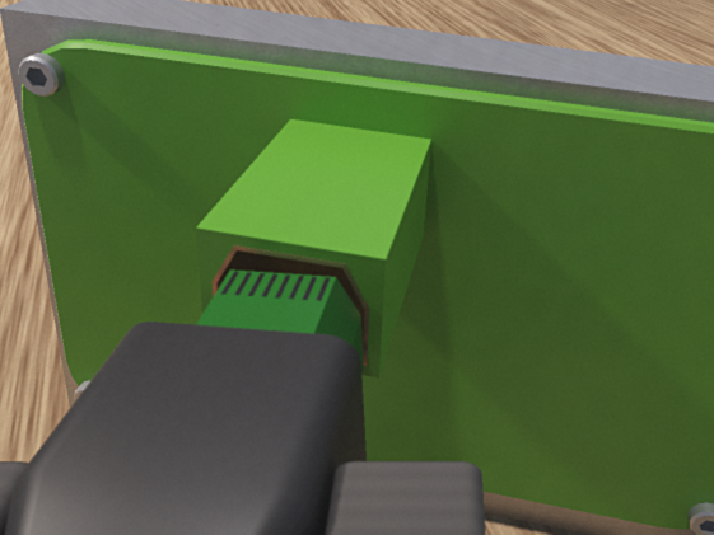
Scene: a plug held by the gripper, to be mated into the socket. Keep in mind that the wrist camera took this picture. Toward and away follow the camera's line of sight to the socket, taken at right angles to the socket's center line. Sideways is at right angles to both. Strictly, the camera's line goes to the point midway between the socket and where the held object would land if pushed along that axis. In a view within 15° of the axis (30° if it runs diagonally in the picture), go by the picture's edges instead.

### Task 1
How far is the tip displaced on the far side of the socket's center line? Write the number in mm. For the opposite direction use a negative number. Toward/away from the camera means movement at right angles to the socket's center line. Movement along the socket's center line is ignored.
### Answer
+1.1
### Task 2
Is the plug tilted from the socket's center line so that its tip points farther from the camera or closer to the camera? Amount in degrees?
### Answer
farther, 2°
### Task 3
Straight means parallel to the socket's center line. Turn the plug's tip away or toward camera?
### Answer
toward
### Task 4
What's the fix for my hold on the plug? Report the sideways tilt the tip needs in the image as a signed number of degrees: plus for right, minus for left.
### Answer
3°
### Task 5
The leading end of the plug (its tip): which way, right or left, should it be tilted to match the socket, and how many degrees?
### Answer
Right, 3°
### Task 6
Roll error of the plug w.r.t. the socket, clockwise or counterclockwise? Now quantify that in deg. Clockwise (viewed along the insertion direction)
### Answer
counterclockwise, 5°
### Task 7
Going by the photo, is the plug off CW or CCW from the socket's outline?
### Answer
It's off 5° CCW.
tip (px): (288, 317)
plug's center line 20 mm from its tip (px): (209, 490)
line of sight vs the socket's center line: 45°
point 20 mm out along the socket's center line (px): (198, 473)
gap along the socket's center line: 0.6 mm
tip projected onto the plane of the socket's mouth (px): (290, 313)
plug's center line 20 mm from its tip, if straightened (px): (196, 490)
